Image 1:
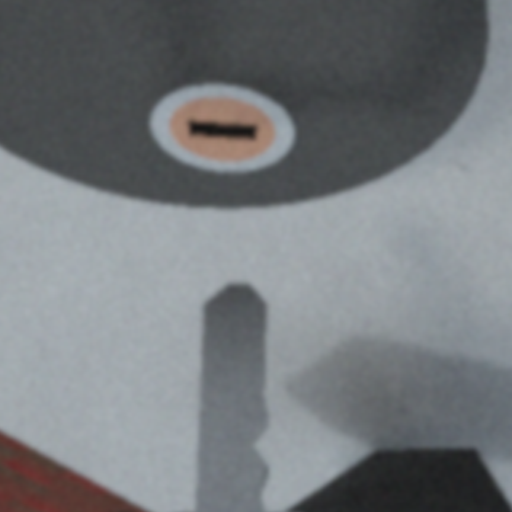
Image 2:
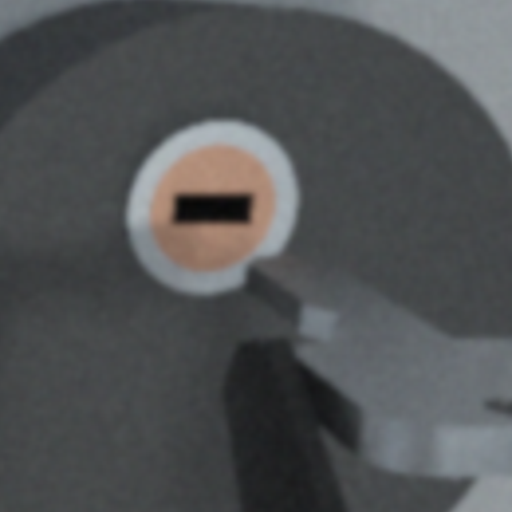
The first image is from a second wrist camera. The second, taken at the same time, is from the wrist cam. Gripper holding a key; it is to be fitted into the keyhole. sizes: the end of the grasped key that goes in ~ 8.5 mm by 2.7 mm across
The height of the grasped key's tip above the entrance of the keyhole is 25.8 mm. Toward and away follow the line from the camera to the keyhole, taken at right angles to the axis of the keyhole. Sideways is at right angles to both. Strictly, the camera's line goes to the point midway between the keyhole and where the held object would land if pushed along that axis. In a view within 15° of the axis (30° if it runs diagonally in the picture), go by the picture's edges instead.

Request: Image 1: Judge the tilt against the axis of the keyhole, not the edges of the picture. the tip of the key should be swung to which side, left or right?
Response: right
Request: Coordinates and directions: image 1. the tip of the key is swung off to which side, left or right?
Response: left
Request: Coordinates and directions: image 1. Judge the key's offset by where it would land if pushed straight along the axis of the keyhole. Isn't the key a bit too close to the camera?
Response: Yes
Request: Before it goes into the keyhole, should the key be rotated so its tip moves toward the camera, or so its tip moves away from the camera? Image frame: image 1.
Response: It should be rotated so its tip moves toward the camera.
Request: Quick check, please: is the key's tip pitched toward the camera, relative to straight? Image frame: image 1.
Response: No
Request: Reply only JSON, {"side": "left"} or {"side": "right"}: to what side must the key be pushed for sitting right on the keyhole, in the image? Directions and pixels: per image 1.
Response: {"side": "left"}
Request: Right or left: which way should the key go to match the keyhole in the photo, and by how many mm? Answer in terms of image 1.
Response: Left, 4 mm
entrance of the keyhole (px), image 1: (222, 130)
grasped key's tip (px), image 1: (239, 289)
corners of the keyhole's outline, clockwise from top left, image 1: (187, 119), (256, 124), (256, 140), (188, 135)
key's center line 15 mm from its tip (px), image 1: (236, 394)
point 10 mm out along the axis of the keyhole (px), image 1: (215, 191)
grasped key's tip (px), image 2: (270, 268)
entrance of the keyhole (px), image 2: (212, 208)
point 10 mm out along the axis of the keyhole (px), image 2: (249, 223)
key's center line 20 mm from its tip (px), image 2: (352, 324)
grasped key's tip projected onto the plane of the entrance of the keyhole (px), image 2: (172, 226)
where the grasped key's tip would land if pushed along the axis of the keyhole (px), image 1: (255, 123)
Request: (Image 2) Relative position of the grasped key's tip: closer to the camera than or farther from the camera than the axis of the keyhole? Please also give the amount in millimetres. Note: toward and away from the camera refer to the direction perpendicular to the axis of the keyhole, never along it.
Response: 3 mm closer
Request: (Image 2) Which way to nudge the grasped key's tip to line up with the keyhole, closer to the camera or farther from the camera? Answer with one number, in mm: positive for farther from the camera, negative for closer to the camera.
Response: 3
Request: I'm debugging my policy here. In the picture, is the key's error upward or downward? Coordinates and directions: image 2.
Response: Downward
